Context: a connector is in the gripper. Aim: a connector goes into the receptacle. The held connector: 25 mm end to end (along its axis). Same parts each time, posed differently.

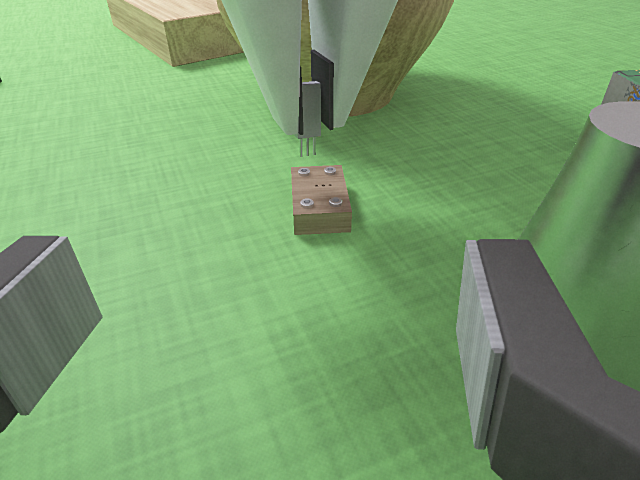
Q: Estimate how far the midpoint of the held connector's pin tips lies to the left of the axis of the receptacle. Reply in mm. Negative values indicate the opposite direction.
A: +5.6

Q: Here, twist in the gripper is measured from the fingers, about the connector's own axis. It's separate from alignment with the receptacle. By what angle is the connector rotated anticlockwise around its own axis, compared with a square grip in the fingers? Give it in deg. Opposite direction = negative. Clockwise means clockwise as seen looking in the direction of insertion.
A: +1.8

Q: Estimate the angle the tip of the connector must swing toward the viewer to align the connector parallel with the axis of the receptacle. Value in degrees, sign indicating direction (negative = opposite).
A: -8.1

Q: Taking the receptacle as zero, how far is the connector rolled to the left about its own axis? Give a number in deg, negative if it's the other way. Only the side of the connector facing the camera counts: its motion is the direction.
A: -18.1

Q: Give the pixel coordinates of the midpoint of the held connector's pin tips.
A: (307, 155)

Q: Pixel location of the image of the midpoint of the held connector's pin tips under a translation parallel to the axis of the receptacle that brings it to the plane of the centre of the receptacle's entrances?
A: (308, 182)

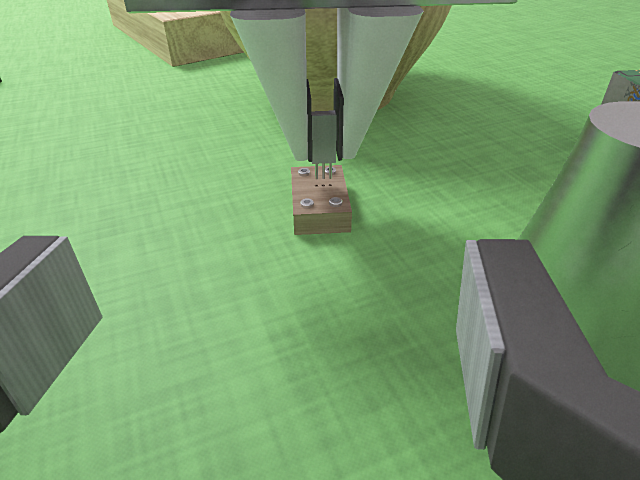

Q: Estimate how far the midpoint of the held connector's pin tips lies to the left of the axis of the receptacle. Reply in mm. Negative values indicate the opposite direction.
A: 0.0

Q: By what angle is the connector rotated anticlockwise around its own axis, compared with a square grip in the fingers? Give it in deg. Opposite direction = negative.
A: 0.0

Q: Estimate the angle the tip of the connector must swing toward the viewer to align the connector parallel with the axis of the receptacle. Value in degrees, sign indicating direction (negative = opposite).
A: 0.0

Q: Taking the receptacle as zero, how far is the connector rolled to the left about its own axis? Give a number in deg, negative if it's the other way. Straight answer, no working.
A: 0.0

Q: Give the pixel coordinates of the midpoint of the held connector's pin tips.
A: (323, 178)

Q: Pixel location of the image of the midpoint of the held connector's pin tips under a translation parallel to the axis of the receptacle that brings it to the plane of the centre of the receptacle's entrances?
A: (323, 185)

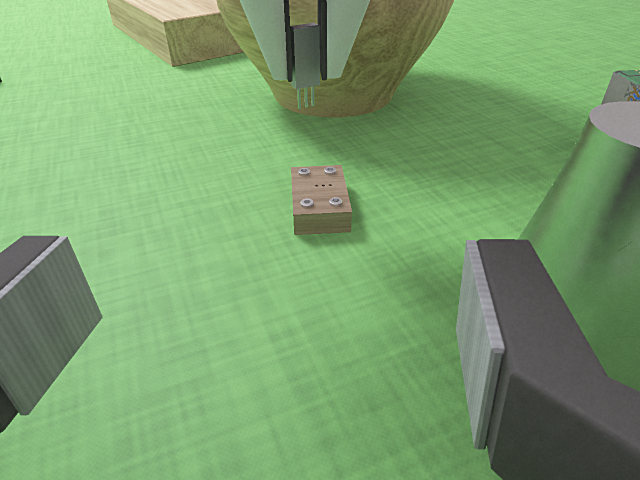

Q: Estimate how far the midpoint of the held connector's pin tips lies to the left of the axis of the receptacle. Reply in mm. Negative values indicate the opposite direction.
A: +5.6

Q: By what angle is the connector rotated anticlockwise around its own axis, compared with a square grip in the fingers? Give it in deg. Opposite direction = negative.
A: +23.2

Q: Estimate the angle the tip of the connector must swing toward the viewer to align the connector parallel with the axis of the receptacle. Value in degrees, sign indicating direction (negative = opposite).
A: 0.0

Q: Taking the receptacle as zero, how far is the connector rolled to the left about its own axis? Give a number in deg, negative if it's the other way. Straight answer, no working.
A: -23.2

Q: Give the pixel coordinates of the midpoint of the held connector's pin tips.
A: (306, 106)

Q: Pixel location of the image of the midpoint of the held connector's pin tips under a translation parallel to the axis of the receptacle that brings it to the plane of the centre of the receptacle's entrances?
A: (308, 184)

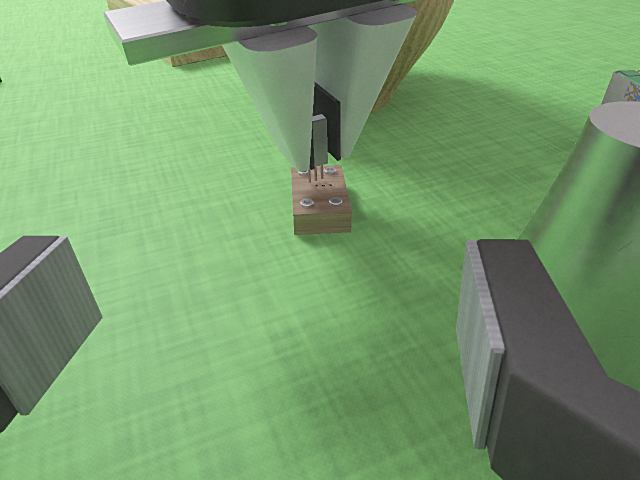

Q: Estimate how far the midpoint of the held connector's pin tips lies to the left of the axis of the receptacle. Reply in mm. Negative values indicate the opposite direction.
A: +2.8

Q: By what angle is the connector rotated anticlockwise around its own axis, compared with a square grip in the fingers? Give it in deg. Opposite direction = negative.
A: -4.8

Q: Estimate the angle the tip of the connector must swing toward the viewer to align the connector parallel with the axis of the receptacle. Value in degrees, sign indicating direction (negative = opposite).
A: +5.2

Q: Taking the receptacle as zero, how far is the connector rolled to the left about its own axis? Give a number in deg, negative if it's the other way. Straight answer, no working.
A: -19.4

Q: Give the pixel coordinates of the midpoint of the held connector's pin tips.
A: (316, 180)

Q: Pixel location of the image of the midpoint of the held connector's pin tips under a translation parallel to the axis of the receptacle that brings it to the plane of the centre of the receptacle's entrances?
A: (316, 182)

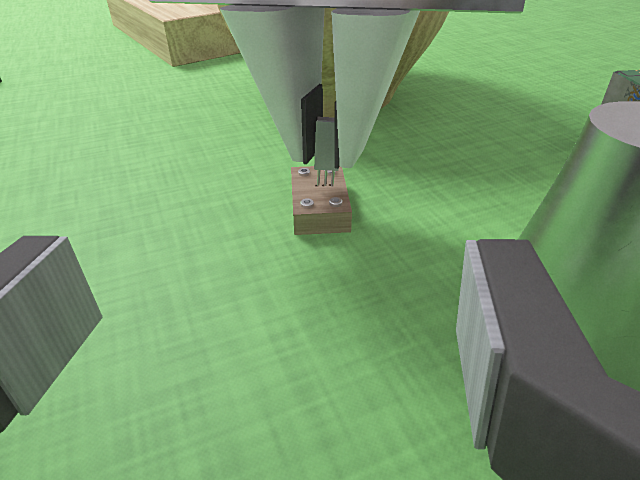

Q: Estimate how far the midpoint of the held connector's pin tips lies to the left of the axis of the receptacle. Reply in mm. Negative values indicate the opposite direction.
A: -0.6

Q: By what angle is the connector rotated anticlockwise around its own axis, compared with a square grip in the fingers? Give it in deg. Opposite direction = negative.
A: +16.6

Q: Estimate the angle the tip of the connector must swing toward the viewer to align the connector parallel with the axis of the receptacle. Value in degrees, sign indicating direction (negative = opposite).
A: -0.4

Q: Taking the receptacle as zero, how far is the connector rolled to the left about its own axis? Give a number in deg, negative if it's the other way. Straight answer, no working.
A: +5.9

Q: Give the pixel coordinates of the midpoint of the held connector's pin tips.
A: (325, 185)

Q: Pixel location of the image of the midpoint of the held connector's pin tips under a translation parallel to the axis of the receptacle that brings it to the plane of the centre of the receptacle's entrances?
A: (325, 190)

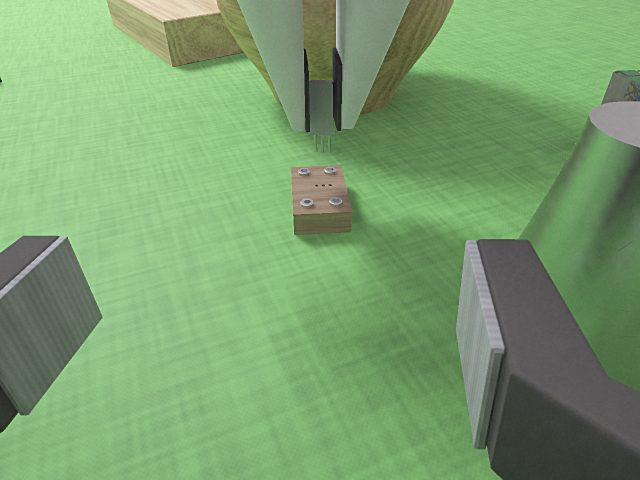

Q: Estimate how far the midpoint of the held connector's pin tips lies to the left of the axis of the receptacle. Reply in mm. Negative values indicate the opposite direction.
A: +0.2

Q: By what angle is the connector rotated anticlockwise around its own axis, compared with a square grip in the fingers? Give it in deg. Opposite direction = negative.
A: -14.2

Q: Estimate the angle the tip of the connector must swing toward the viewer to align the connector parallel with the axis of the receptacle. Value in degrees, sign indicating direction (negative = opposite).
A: -4.4

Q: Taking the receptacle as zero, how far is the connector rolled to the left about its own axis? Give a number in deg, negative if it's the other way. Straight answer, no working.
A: +14.2

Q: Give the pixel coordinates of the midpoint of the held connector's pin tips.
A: (322, 152)

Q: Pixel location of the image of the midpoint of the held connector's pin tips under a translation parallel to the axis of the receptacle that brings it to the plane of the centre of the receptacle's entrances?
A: (322, 179)

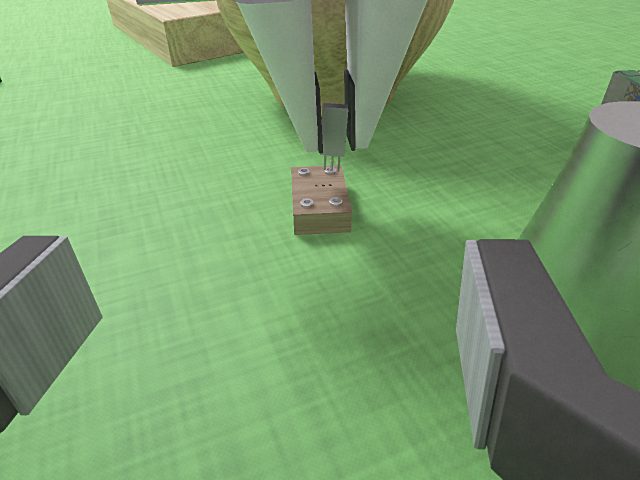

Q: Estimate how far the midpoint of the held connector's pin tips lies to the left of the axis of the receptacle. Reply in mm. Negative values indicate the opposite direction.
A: -2.9

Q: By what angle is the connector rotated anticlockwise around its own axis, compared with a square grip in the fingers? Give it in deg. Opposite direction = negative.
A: -10.2

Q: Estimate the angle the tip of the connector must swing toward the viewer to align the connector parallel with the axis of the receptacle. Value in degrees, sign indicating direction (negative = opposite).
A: +3.6

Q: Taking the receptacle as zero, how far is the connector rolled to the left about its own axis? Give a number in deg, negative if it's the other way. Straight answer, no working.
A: +9.9

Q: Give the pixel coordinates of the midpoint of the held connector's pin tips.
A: (331, 170)

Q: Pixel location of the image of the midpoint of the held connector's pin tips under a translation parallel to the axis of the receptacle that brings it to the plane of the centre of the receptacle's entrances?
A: (331, 183)

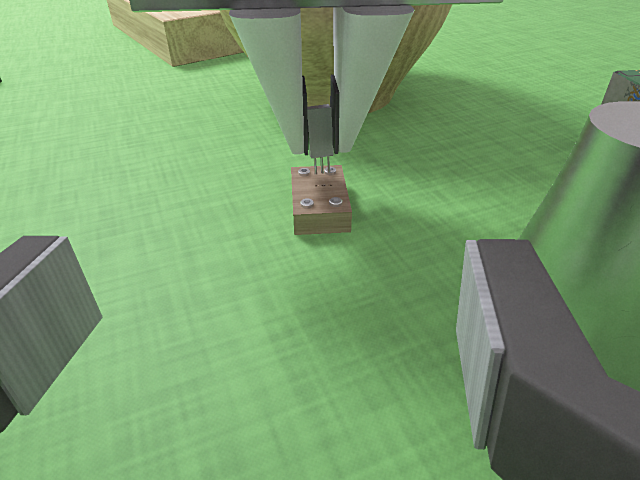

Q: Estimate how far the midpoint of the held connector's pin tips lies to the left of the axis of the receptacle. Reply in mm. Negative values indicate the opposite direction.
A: +0.4

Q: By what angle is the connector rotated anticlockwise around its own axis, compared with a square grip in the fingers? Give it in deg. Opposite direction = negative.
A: +7.3

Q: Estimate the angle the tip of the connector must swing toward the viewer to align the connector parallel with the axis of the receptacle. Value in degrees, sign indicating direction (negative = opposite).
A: -6.2

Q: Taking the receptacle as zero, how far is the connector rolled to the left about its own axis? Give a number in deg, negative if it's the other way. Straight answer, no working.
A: -7.4

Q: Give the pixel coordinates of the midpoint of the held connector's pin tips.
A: (322, 173)

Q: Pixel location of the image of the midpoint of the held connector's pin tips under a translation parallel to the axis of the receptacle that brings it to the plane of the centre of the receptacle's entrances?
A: (322, 177)
